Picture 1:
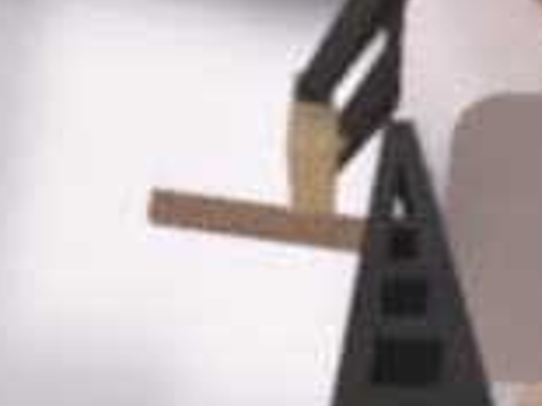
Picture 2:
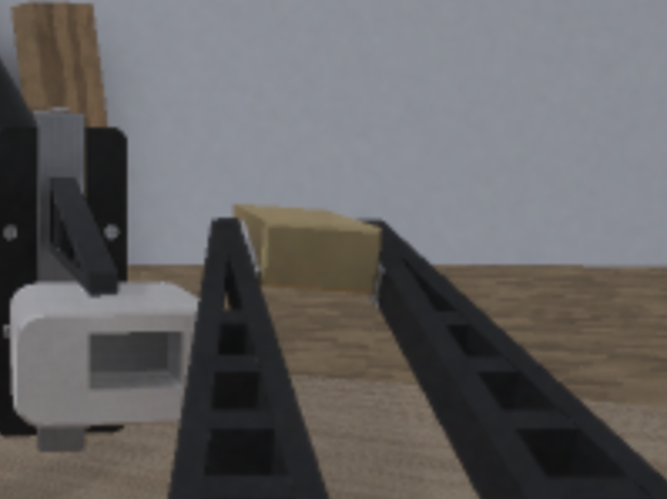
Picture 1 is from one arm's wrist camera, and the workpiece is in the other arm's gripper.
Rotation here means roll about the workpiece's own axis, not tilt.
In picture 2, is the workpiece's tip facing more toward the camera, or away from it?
away
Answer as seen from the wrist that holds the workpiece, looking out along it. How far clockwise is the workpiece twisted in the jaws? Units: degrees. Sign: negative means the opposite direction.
4
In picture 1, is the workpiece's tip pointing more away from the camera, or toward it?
toward
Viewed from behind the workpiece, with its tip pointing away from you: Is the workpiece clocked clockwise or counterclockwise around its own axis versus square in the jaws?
clockwise
